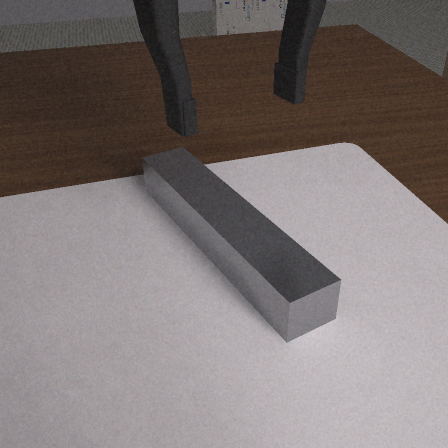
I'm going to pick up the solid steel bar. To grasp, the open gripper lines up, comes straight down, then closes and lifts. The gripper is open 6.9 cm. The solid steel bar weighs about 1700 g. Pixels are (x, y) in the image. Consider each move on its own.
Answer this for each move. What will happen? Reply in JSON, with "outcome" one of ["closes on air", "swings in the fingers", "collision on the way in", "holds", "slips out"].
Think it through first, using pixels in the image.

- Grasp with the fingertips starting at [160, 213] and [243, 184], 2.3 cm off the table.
Way in: clear.
The fingers overlap it by 0.8 cm from their tips.
Width at the pads: 3.5 cm
Once gripped, the pads press on it head-on.
Weight: about 1700 g
Center of mass: [225, 227], 3.0 cm horizontally from the middle of where it's gripped
That's more twist than the pads can resist.
Answer: {"outcome": "swings in the fingers"}

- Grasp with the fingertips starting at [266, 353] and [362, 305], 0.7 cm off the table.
Way in: clear.
The fingers overlap it by 2.4 cm from their tips.
Width at the pads: 3.5 cm
Once gripped, the pads press on it head-on.
Weight: about 1700 g
Center of mass: [225, 227], 9.6 cm horizontally from the middle of where it's gripped
That's more twist than the pads can resist.
Answer: {"outcome": "swings in the fingers"}
